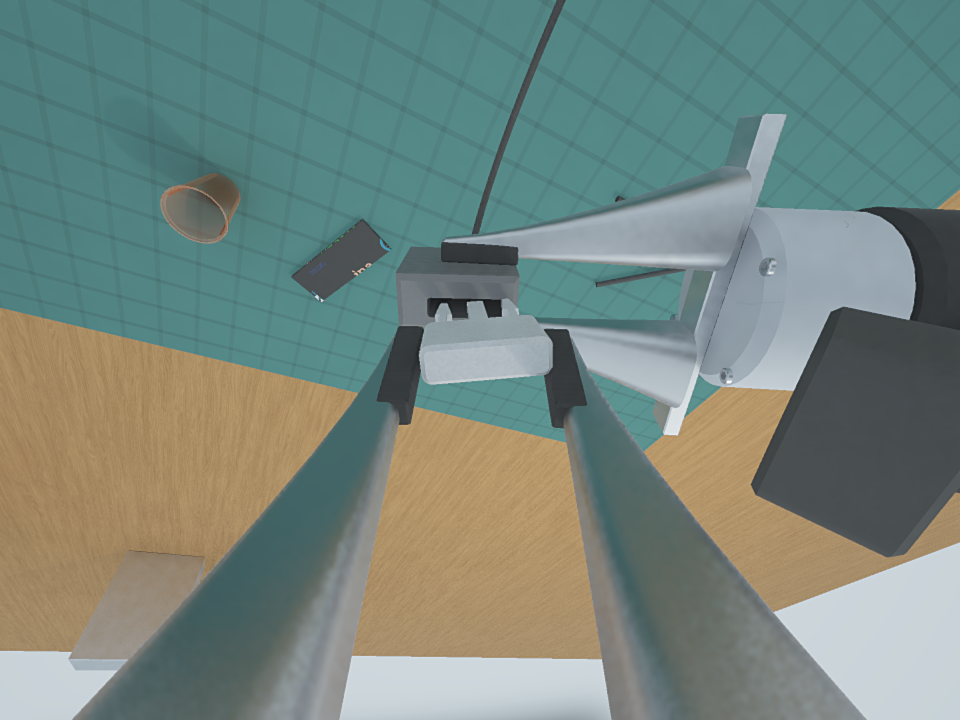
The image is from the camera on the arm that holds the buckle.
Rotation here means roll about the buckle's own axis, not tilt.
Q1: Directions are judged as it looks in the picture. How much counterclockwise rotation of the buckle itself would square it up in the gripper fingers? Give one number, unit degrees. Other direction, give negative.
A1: -4.5

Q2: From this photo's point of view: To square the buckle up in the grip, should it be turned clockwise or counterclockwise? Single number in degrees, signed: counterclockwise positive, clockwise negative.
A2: -4.5

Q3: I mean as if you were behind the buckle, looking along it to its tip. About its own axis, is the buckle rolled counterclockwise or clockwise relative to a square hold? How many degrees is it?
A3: Counterclockwise, 4.5 degrees

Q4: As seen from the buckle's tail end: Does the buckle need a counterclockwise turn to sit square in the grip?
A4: No
